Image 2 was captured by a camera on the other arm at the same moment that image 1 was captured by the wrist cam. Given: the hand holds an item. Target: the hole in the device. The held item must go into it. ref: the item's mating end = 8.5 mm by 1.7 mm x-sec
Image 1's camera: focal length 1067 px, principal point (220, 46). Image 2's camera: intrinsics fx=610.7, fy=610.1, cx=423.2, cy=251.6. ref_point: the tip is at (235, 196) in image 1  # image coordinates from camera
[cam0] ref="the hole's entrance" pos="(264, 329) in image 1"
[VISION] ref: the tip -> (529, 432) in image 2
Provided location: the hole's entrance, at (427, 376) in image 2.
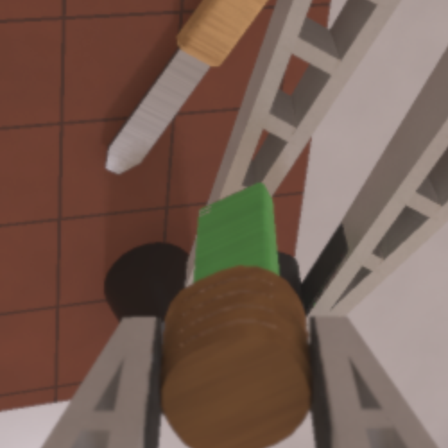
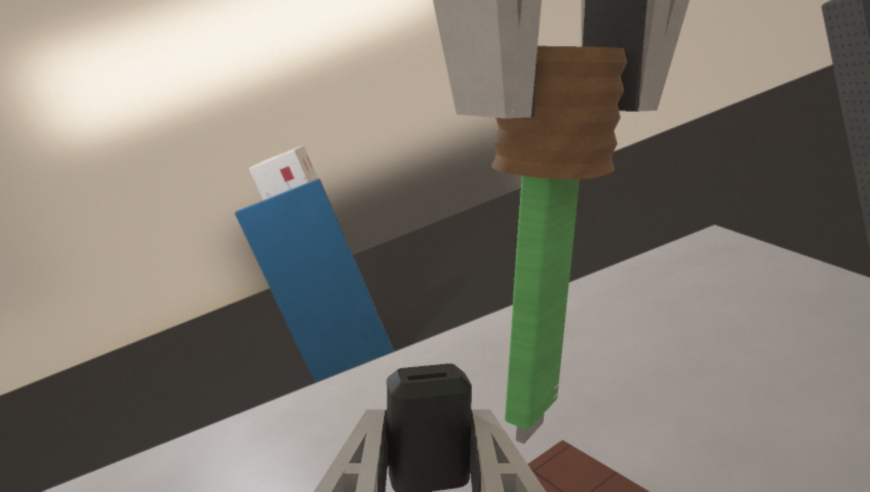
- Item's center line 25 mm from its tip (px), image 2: (540, 308)
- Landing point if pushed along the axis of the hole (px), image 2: (529, 432)
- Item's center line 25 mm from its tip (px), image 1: (235, 253)
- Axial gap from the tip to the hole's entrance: 0.0002 m
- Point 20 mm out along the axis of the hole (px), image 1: (267, 387)
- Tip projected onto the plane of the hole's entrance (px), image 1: (235, 196)
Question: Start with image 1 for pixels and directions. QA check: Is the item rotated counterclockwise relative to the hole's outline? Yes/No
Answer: Yes
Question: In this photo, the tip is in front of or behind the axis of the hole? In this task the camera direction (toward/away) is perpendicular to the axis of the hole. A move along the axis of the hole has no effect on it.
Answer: In front
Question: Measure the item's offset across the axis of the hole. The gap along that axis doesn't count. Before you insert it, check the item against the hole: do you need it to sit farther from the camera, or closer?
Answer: Farther
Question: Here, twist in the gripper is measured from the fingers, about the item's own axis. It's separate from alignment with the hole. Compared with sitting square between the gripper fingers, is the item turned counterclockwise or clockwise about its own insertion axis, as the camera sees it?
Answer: Counterclockwise
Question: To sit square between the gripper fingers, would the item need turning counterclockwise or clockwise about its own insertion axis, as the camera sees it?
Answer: Clockwise
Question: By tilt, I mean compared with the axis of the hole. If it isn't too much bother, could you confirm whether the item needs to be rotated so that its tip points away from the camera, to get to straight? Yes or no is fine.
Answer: No
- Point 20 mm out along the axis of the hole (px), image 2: (427, 291)
